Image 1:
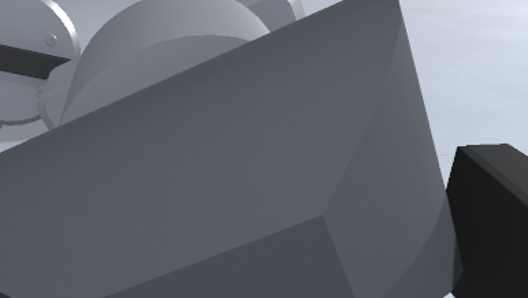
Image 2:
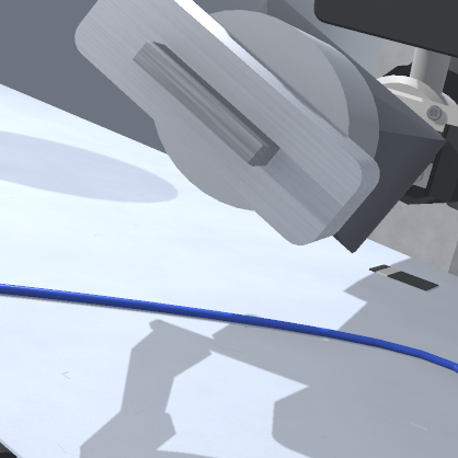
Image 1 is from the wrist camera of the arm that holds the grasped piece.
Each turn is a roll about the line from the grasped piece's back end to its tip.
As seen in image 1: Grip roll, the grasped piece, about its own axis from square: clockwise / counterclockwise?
Counterclockwise
